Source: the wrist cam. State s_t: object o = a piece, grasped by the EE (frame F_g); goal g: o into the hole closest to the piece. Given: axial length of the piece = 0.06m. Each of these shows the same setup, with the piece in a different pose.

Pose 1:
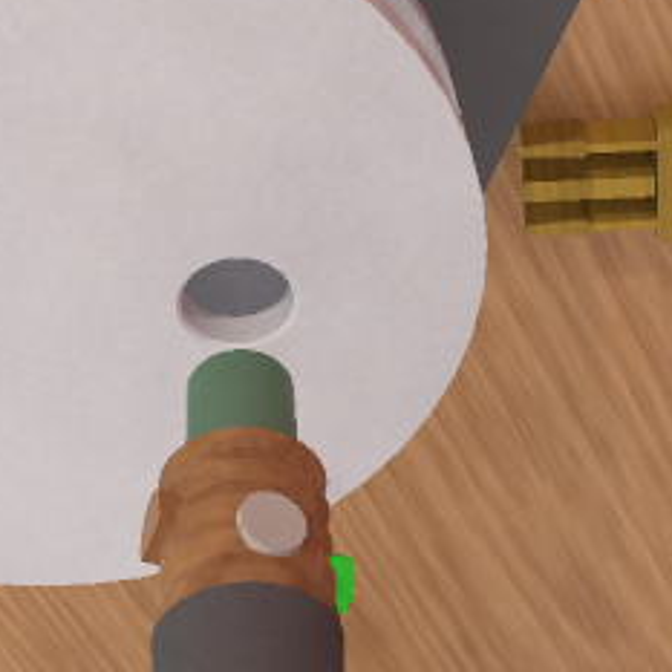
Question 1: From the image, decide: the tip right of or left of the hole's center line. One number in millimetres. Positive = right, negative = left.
0.0
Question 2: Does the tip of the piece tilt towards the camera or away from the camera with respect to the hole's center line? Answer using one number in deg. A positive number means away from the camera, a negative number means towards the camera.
0
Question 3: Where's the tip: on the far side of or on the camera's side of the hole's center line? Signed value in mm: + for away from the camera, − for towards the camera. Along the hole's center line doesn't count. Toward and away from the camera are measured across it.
0.0
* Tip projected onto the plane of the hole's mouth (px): [237, 304]

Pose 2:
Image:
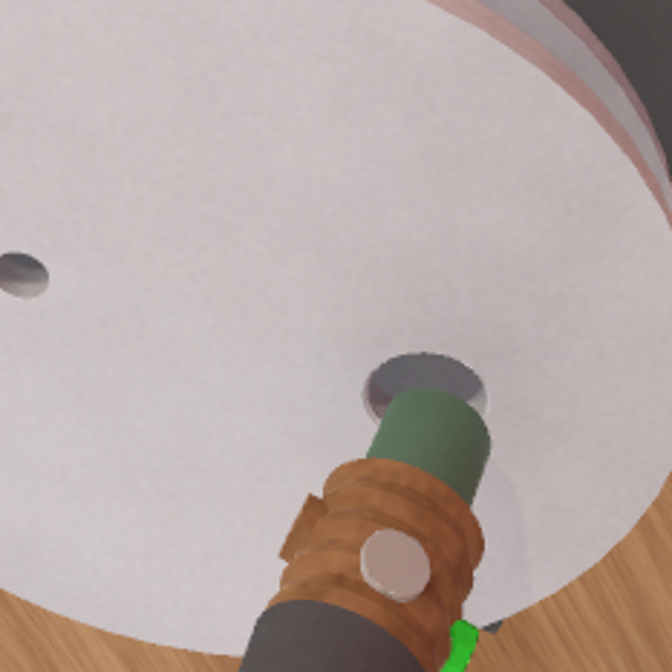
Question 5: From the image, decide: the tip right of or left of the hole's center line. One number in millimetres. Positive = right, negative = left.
+1.1
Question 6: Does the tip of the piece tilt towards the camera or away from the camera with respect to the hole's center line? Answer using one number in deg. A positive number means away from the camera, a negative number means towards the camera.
+1
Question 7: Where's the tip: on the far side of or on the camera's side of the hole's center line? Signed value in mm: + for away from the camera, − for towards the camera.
-1.2
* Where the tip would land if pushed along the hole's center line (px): [440, 390]

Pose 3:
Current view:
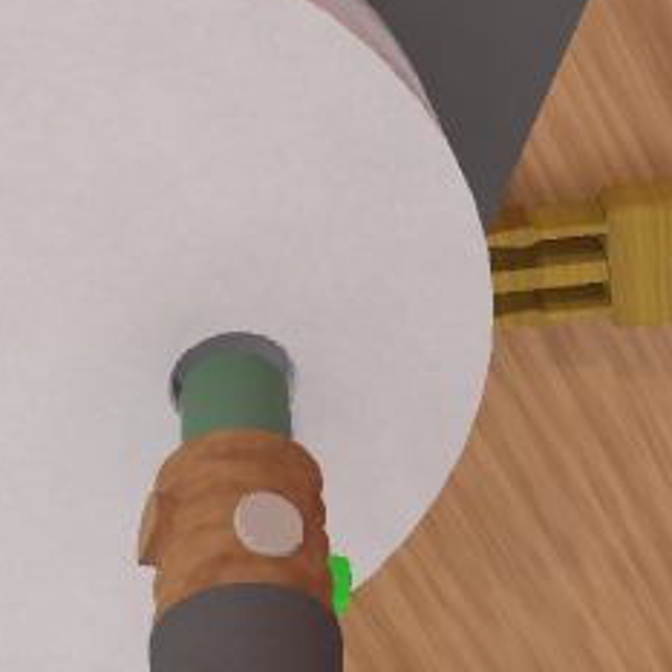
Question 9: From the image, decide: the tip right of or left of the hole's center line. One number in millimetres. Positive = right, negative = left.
0.0
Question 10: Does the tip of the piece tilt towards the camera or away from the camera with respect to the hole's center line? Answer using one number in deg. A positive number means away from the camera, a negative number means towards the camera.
-4
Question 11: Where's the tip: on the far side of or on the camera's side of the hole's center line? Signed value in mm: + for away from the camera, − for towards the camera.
0.0
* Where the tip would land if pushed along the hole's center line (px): [233, 384]
